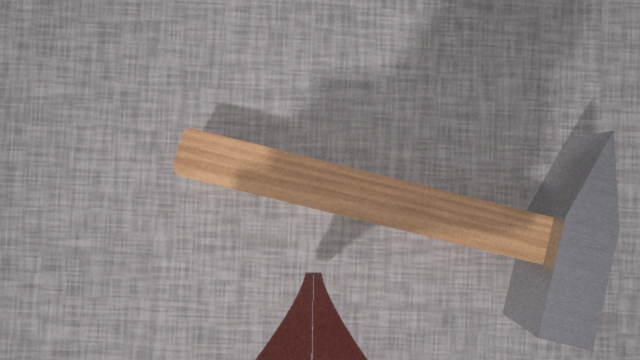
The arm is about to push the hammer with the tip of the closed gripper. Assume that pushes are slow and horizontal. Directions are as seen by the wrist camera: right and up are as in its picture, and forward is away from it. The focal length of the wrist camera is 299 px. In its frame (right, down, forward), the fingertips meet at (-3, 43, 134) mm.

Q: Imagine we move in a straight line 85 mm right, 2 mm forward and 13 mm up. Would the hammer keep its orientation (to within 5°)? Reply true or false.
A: false

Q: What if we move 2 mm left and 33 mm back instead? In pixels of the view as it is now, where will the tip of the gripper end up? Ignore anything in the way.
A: (305, 307)

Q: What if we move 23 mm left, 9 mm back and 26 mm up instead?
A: (259, 221)
